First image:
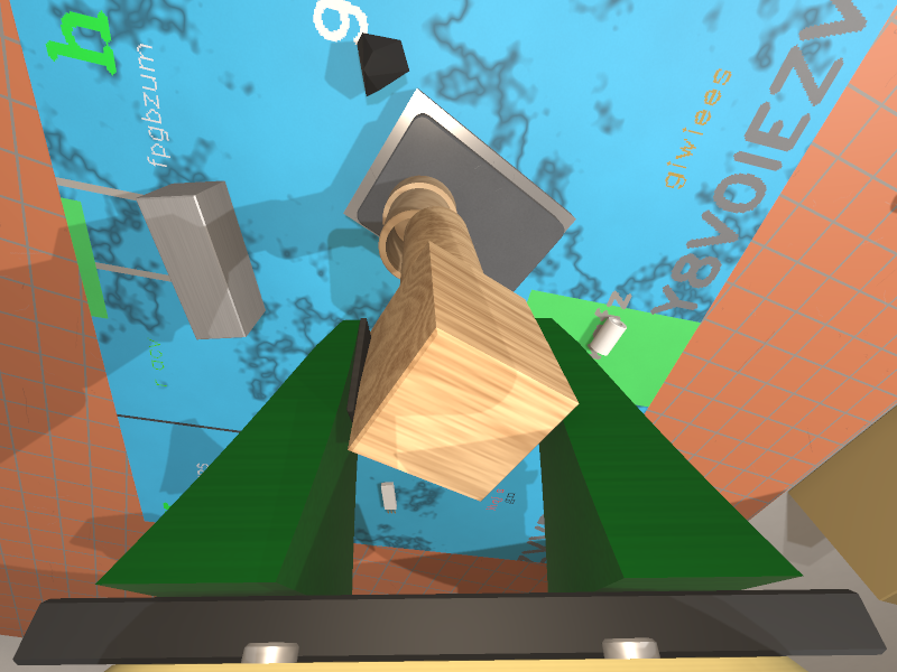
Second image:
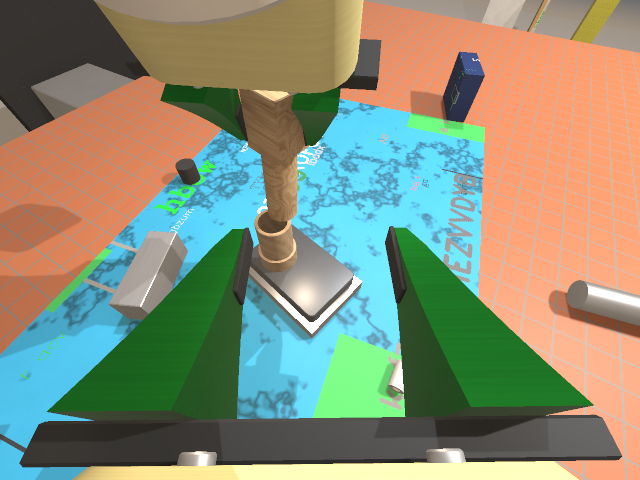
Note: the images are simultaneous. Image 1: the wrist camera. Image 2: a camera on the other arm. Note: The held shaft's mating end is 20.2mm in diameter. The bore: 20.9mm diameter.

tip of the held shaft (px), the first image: (436, 239)
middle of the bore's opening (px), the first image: (417, 249)
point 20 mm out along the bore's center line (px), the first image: (414, 272)
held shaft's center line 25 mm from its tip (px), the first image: (440, 269)
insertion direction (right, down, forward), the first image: [-0.02, -0.53, 0.85]
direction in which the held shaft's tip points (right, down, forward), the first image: [-0.07, -0.51, 0.86]
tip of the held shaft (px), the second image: (282, 210)
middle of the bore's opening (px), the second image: (272, 221)
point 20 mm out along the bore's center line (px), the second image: (269, 201)
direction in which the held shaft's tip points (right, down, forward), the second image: [-0.06, 0.60, 0.80]
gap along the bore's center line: 0.66 cm
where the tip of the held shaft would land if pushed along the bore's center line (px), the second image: (283, 216)
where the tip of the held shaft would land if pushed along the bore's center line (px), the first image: (436, 232)

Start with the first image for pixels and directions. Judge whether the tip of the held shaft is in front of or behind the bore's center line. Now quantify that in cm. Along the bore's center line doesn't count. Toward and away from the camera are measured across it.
0.61 cm in front

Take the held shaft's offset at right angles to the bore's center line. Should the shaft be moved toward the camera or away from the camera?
away from the camera

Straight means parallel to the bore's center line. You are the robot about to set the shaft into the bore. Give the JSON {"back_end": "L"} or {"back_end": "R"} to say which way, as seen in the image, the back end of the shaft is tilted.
{"back_end": "R"}

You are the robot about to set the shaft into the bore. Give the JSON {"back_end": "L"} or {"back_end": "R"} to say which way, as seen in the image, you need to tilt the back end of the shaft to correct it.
{"back_end": "L"}

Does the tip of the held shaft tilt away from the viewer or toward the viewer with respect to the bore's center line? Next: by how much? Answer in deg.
1 degree away

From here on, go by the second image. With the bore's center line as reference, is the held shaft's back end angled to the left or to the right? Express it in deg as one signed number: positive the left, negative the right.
-3

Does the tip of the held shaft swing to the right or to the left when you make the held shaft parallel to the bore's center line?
right

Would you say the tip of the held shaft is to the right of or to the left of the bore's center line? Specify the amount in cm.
0.80 cm right

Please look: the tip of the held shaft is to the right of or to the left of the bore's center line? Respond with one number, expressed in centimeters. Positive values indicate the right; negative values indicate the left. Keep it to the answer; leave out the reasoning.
0.80
